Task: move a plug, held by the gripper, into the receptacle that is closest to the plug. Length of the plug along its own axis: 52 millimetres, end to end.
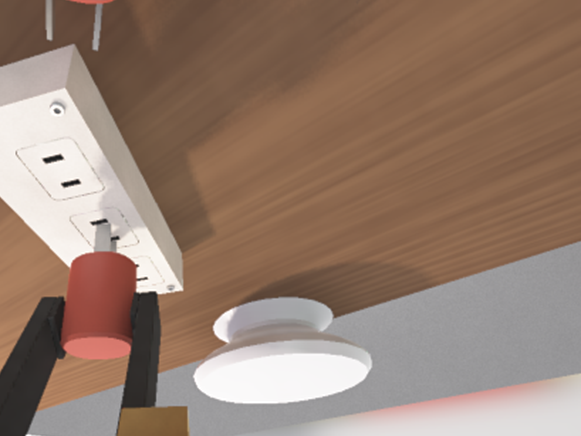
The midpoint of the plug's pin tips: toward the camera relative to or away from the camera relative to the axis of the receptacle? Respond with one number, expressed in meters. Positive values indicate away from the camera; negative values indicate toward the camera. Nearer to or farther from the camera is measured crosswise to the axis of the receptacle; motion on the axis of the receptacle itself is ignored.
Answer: 0.001
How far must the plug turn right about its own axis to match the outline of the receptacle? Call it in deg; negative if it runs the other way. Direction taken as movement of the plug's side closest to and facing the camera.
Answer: -12
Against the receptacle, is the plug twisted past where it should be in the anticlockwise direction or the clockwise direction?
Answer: clockwise
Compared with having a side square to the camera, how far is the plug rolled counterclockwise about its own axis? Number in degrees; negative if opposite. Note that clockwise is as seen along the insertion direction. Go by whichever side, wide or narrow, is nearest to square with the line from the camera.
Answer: 15
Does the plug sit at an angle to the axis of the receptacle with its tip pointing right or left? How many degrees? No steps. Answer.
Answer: 0°
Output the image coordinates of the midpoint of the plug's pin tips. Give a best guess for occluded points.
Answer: (107,233)
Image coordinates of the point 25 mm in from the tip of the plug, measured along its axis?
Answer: (103,284)
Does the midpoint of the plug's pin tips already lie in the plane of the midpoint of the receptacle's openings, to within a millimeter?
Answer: yes
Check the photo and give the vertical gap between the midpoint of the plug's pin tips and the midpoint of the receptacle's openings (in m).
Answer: 0.000 m
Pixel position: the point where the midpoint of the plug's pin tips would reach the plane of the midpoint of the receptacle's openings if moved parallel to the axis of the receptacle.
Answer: (107,233)
